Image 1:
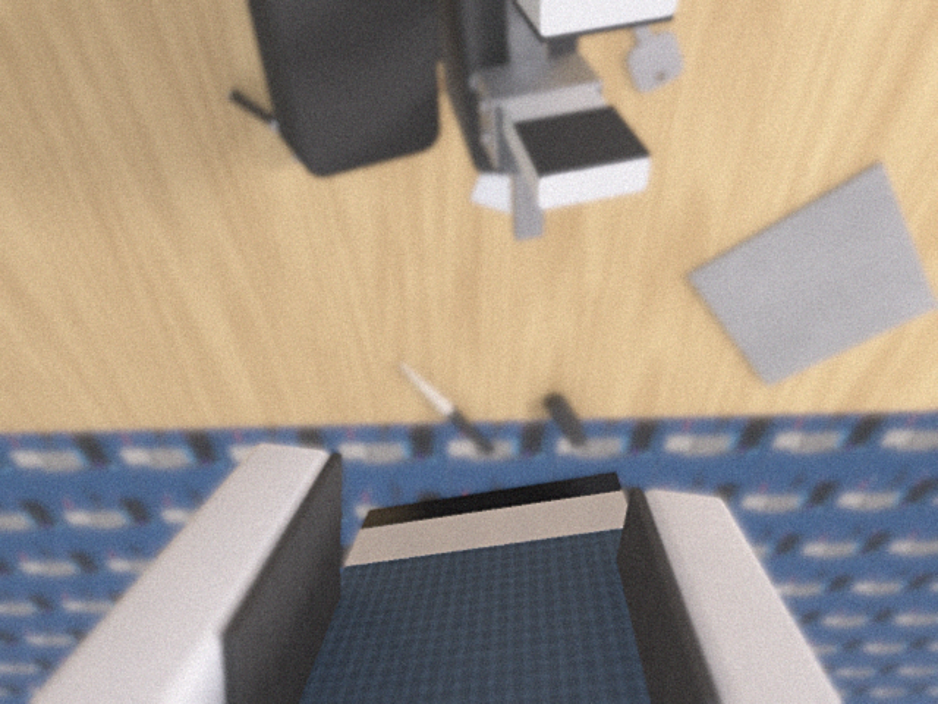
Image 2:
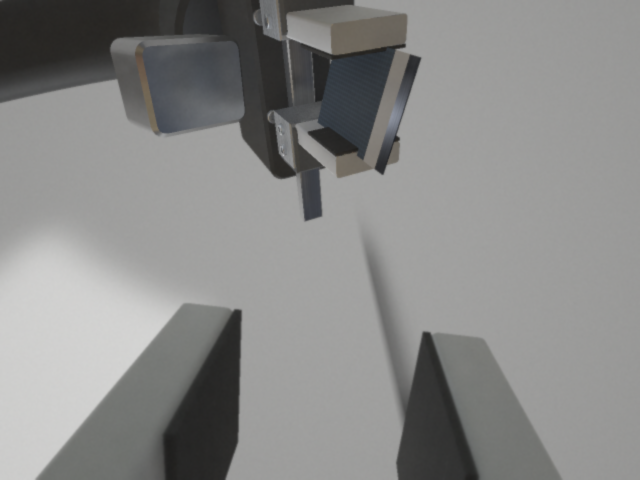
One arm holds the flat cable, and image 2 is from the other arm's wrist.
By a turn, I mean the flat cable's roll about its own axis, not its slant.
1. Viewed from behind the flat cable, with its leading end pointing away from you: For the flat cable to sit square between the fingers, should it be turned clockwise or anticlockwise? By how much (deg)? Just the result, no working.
18 degrees clockwise
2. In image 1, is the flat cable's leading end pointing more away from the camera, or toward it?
Away
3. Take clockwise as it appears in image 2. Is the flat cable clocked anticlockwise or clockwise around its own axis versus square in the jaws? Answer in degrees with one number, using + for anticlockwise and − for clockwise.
-18
